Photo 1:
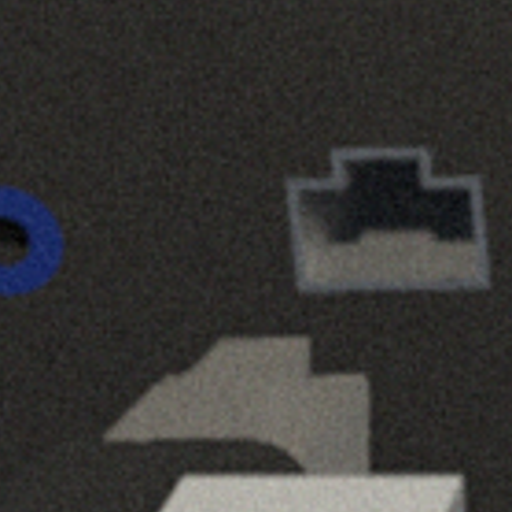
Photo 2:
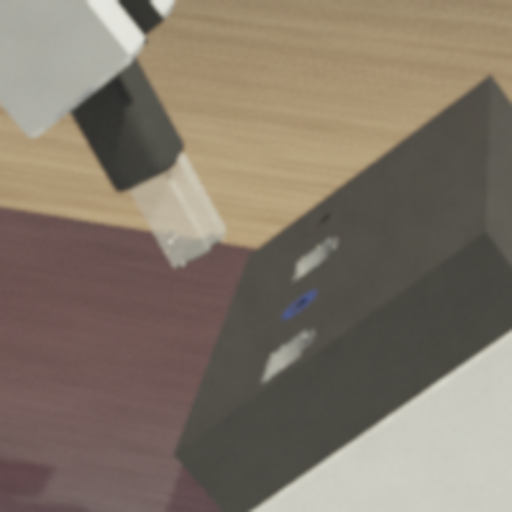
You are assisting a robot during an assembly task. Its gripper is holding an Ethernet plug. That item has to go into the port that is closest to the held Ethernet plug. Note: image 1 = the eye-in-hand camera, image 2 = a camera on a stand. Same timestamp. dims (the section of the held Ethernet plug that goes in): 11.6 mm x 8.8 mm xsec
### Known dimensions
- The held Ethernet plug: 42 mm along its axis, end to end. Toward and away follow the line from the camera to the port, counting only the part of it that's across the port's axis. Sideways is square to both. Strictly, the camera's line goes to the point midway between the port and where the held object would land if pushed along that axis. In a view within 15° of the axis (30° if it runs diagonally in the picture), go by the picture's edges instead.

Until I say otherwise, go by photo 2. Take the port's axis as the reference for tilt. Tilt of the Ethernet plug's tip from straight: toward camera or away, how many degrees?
Away, 4°
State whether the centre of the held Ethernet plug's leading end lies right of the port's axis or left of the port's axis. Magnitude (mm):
0 mm
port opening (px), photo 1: [388, 234]
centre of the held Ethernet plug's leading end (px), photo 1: [269, 430]
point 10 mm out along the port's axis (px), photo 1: [343, 309]
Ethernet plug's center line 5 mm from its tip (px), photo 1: [239, 466]
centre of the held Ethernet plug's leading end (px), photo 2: [196, 249]
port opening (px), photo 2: [284, 356]
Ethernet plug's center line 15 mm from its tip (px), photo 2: [151, 170]
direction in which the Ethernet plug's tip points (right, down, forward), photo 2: [0.44, 0.79, 0.43]
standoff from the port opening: 24 mm
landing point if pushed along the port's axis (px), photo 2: [284, 356]
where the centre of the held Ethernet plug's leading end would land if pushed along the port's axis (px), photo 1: [386, 234]
